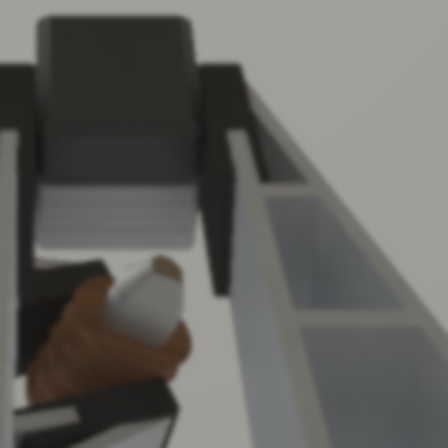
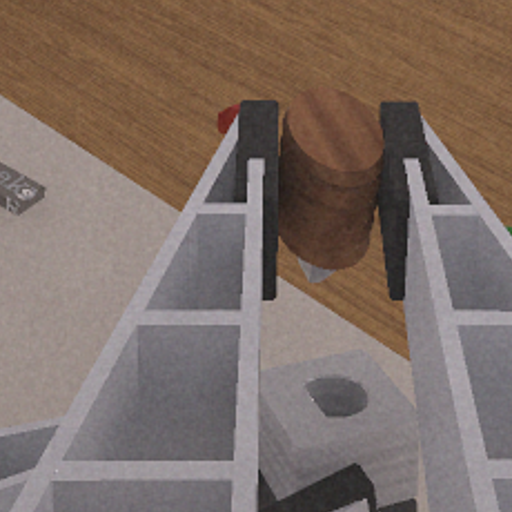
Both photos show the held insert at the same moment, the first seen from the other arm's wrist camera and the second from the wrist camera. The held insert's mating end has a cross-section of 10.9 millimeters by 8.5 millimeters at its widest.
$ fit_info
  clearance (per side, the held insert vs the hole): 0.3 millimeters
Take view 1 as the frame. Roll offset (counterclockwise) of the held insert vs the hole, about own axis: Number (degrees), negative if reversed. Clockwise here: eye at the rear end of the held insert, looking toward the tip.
3

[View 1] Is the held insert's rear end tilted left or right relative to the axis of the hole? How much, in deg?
23 deg left

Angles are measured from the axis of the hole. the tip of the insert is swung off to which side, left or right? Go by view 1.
right

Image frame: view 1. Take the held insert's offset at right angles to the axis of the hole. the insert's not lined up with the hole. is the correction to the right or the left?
to the left

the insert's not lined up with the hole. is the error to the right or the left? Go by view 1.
to the right

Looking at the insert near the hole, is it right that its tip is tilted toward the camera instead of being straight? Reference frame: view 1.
No

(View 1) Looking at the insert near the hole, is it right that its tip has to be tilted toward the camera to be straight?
Yes
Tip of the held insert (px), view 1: (167, 270)
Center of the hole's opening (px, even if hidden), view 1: (113, 185)
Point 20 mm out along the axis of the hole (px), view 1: (109, 277)
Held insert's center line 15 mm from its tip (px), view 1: (124, 335)
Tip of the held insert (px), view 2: (312, 269)
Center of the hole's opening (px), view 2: (333, 395)
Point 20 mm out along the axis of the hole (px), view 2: (337, 277)
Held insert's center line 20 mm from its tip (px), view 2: (326, 184)
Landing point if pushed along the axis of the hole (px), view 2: (308, 368)
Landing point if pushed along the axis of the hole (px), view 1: (172, 190)
